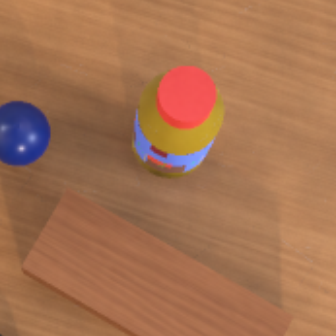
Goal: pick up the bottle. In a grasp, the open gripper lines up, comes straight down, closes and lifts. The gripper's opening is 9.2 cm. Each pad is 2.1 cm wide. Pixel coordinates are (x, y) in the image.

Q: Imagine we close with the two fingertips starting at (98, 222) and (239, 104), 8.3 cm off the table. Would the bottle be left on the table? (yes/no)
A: yes
